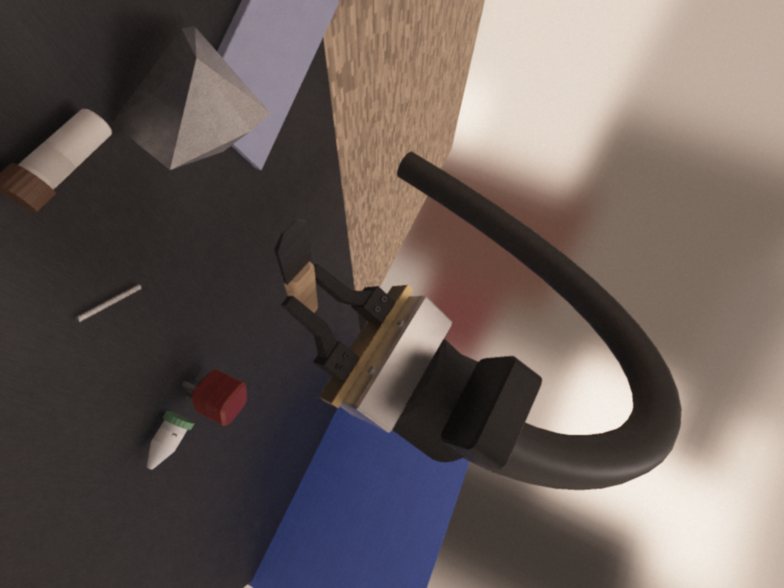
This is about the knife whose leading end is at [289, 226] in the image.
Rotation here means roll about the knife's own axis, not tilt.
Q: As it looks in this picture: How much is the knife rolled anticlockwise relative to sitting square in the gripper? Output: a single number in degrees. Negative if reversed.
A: -5
